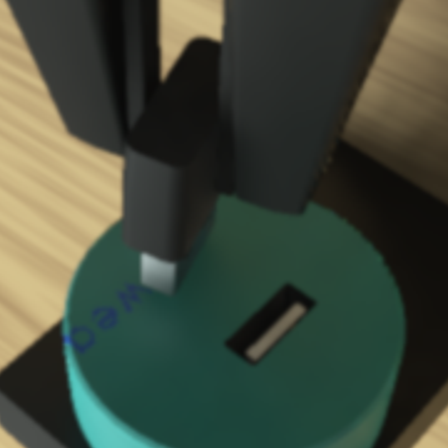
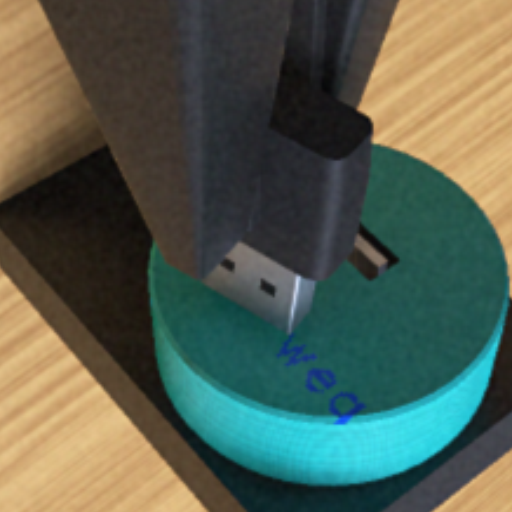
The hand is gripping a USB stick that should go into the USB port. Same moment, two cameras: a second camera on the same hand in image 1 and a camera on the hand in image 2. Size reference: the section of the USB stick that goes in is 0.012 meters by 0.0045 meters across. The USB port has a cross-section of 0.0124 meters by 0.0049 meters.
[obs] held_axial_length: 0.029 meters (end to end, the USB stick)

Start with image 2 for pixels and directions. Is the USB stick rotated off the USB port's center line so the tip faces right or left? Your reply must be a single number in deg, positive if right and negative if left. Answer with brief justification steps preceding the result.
Tip at (255, 295)
20 mm back along its center line: (271, 169)
If it were straight, that would be at (254, 172)
The difference has a component of 16.3 px right
At about 10.23 px/mm, that's 16.3 / 10.23 = 1.6 mm
Its tail end leans asin(1.6 / 20) = 5° that way, so its tip points left
=> -5

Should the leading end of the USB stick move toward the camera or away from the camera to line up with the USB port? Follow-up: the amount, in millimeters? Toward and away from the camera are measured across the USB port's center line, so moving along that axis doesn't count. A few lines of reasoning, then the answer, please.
Image 2: tip at (255, 295), USB port at (350, 237)
Image 1: tip at (178, 253), USB port at (271, 323)
Let g be the gap along the axis, d the offset away from image 2's camera, and s the offset to the right in image 2
s ≈ -10.4 mm
In image 2 it looks -7.3 mm out along the axis: 0.64 g + 0.77 d + 0.04 s = -7.3
In image 1 it looks -12.3 mm across the axis (right is positive): 0.97 d + 0.24 s = -12.3
Solving: g = 1.4 mm, d = -10.1 mm
=> 10.1 mm away

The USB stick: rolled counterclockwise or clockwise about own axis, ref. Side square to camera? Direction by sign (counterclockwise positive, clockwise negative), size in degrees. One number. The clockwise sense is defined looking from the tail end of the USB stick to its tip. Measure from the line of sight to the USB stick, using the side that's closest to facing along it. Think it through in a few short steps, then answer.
Across its tip, its midline runs from (210, 269) to (300, 322)
Square to the camera, that would run from (200, 288) to (308, 303)
So it's rolled about 29° clockwise
=> -29

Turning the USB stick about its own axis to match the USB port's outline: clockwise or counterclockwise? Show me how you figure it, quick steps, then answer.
Across its tip, its midline runs from (210, 269) to (300, 322)
Matched to the USB port, that would run from (221, 261) to (289, 331)
So it's rolled about 17° counterclockwise
=> clockwise

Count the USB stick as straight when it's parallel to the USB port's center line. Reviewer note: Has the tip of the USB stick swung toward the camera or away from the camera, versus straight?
The tip has swung 2° toward the camera.

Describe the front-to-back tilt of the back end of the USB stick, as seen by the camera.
Leaning away from the camera
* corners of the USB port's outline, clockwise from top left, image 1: (221, 344), (287, 281), (319, 302), (253, 367)
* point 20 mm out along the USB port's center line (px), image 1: (283, 217)
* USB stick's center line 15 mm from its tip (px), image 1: (184, 181)
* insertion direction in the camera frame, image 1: [-0.02, 0.61, 0.79]
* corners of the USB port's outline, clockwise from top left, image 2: (299, 215), (331, 196), (401, 260), (369, 281)
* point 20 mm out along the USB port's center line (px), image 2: (361, 114)
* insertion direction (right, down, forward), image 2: [-0.02, 0.61, 0.79]
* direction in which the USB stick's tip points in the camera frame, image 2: [-0.10, 0.63, 0.77]
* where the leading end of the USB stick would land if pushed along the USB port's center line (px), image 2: (255, 303)
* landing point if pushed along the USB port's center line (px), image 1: (178, 260)

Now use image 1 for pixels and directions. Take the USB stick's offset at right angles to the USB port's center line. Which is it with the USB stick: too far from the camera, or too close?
Too far from the camera, 8.6 mm.

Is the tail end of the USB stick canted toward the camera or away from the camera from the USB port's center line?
toward

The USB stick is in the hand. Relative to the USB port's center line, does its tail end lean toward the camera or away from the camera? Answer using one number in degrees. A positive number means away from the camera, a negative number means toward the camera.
-4
